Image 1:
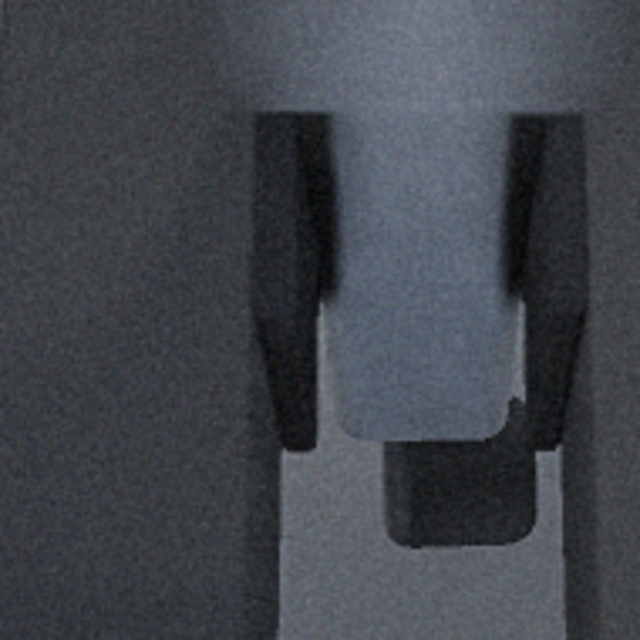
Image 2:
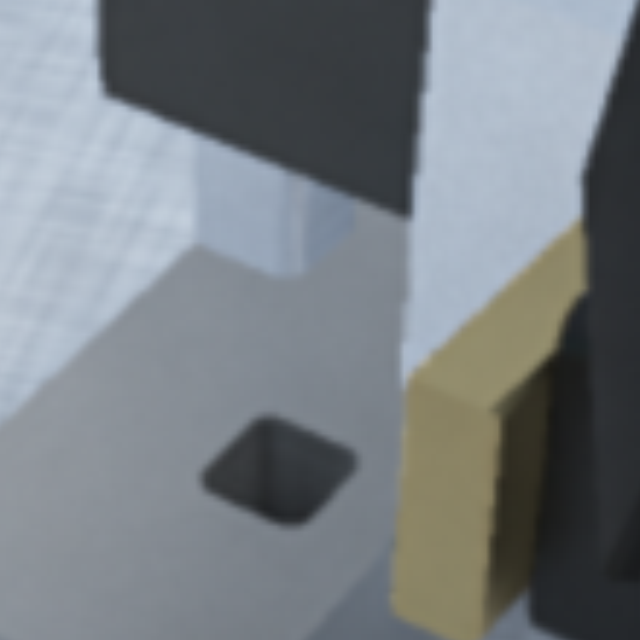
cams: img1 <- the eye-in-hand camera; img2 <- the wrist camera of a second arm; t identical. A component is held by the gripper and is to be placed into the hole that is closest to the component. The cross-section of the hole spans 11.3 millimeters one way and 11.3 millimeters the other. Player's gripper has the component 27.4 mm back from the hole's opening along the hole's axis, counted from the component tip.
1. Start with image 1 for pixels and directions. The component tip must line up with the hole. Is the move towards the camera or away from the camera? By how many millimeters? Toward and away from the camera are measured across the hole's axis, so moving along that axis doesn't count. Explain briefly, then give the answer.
Image 1: tip at (421, 357), hole at (459, 470)
Image 2: tip at (274, 229), hole at (279, 470)
Let g be the gap along the axis, d the offset away from image 1's camera, and s the offset to the right in image 1
s ≈ -0.2 mm
In image 1 it looks 7.3 mm out along the axis: 0.27 g + 0.96 d = 7.3
In image 2 it looks 19.4 mm out along the axis: 0.71 g + 0.23 d + 0.66 s = 19.4
Solving: g = 27.6 mm, d = -0.1 mm
Answer: Away, 0.1 mm
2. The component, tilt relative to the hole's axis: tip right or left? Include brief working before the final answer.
Tip at (421, 357)
30 mm back along its center line: (421, 163)
If it were straight, that would be at (362, 168)
The difference has a component of 57.1 px right
At about 20.68 px/mm, that's 57.1 / 20.68 = 2.8 mm
Its top leans asin(2.8 / 30) = 5° that way, so its tip points left
Answer: Left
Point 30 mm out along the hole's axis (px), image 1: (419, 341)
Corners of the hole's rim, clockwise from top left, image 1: (381, 399), (534, 393), (538, 543), (382, 549)
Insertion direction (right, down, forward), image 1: [0.02, 0.34, 0.94]
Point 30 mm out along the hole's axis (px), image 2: (272, 203)
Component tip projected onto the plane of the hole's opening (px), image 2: (280, 472)
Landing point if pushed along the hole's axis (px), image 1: (457, 472)
